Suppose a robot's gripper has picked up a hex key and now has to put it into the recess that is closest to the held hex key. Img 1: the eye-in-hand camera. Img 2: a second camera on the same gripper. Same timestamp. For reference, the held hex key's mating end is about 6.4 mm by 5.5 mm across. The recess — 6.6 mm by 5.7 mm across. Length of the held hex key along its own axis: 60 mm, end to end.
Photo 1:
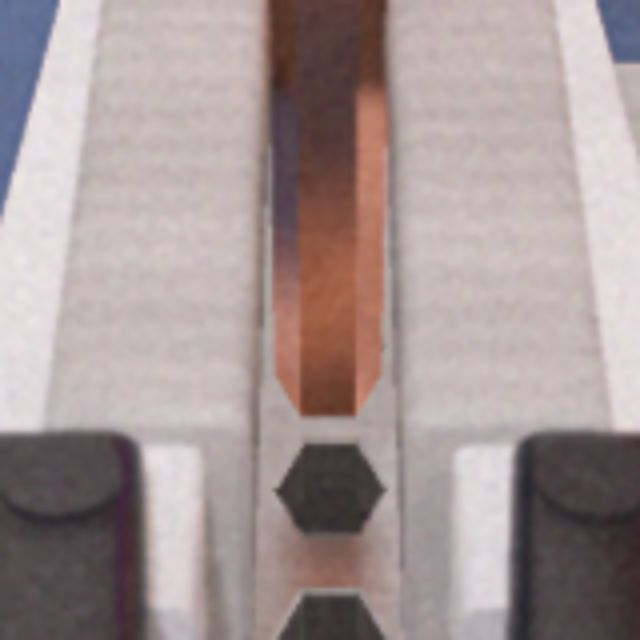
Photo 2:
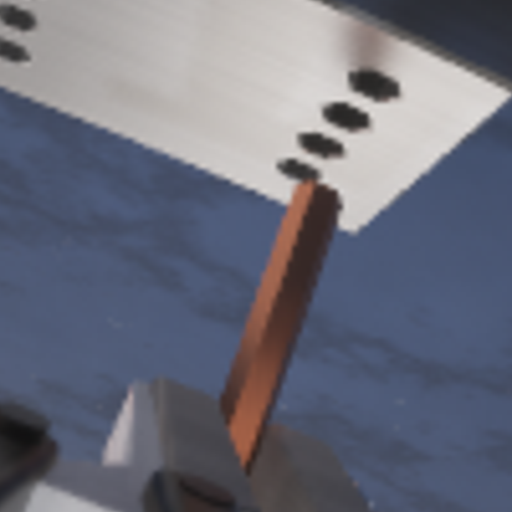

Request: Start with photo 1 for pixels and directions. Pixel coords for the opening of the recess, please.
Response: (330, 487)
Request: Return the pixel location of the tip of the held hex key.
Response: (327, 378)
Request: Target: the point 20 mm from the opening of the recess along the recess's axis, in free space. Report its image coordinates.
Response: (329, 329)
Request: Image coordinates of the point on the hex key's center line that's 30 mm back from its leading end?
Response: (327, 86)
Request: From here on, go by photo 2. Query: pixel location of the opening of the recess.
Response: (346, 117)
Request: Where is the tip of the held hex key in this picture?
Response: (320, 191)
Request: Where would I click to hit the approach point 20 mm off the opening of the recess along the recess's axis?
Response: (301, 260)
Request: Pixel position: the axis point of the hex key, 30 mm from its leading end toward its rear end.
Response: (241, 421)
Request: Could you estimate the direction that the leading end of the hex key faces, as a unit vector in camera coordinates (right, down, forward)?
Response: [0.35, -0.91, 0.22]
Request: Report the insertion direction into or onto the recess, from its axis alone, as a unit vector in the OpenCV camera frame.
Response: [0.34, -0.90, 0.26]
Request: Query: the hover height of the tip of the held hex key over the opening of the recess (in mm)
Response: 9.8 mm
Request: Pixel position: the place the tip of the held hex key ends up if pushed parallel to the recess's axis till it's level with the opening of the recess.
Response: (341, 124)
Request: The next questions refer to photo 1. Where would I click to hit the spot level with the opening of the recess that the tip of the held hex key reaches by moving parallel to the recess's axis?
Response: (328, 453)
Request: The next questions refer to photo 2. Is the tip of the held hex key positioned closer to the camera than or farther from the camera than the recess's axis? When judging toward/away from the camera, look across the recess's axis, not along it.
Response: farther
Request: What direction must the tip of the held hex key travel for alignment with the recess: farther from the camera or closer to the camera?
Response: closer
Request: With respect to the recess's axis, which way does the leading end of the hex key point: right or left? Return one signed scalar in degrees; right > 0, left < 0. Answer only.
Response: 1
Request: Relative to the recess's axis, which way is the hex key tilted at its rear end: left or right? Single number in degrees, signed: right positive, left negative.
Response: -1
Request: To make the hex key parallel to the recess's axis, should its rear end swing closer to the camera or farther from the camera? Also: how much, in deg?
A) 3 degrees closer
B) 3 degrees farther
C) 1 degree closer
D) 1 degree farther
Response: A
